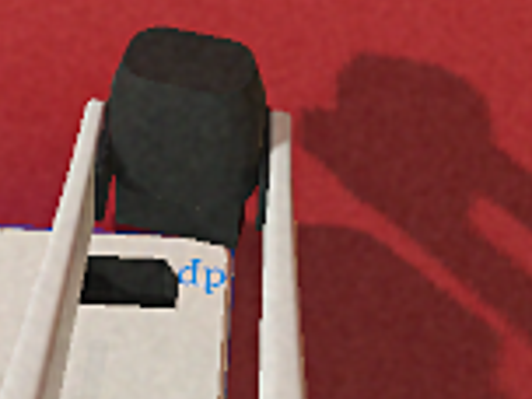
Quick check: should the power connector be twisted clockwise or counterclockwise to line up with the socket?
counterclockwise

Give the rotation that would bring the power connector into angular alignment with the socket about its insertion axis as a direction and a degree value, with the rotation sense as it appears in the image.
anticlockwise 10.8 deg

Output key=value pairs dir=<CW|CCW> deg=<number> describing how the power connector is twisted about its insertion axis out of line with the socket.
dir=CW deg=10.8

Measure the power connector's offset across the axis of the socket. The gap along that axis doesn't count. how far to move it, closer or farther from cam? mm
farther, 4.4 mm

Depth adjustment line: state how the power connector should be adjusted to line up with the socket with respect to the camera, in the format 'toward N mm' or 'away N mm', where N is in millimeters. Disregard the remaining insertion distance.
away 4.4 mm

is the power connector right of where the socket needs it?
yes
